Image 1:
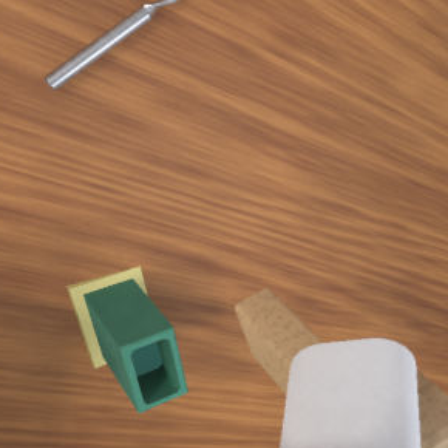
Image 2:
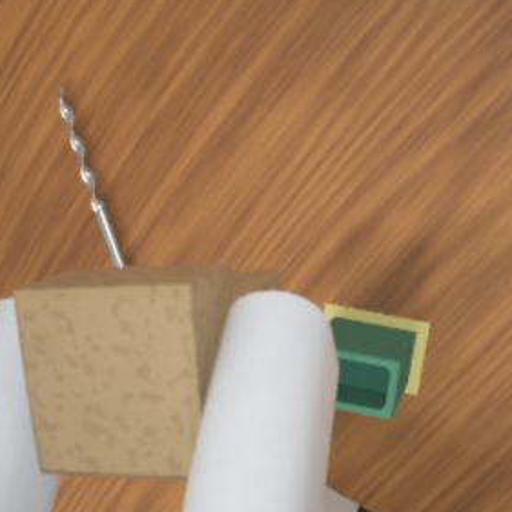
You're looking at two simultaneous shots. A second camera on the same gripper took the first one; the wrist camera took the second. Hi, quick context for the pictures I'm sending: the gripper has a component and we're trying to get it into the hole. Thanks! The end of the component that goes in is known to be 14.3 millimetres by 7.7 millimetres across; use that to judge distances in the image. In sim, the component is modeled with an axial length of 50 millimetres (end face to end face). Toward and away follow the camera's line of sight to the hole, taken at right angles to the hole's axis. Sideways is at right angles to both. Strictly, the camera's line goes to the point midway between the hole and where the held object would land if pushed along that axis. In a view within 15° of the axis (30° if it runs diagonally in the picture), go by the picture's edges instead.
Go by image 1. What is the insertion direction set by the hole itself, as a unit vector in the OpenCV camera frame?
[-0.59, -0.44, 0.68]
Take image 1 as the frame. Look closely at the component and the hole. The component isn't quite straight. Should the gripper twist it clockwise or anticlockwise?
clockwise
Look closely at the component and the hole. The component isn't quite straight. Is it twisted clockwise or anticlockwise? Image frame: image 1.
anticlockwise
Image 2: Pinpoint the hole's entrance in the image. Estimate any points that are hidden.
(348, 381)
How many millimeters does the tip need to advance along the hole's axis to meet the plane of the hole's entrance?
19.6 mm
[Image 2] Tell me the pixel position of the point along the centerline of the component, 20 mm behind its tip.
(198, 322)
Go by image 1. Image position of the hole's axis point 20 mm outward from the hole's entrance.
(194, 424)
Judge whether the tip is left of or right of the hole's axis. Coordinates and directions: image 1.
right
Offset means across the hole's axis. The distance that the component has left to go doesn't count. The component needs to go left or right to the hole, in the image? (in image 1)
Left
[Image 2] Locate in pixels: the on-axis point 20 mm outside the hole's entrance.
(324, 416)
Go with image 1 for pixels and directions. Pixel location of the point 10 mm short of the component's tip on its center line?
(286, 350)
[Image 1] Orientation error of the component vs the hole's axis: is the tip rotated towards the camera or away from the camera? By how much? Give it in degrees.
2° towards
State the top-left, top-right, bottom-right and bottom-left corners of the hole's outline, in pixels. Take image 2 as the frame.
(312, 352), (391, 368), (384, 411), (306, 395)
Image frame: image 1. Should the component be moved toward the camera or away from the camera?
away from the camera
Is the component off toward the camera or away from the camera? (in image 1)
toward the camera
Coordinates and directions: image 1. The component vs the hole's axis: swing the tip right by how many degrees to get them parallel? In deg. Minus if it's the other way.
-2
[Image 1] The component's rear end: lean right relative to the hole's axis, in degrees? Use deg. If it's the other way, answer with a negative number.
-2
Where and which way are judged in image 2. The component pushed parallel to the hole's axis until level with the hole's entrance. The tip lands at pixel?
(274, 276)
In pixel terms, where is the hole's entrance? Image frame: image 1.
(156, 372)
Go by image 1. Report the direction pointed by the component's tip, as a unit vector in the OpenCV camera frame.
[-0.58, -0.48, 0.65]
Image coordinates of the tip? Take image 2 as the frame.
(239, 294)
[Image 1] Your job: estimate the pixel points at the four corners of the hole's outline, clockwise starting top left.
(129, 351), (168, 336), (181, 390), (144, 406)
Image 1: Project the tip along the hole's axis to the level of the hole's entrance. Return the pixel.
(217, 281)
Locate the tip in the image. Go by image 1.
(261, 323)
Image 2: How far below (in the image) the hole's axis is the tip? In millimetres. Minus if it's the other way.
-19.7
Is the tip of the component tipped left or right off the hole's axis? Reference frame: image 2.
left
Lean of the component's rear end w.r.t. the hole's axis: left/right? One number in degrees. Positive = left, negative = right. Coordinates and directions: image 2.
-3
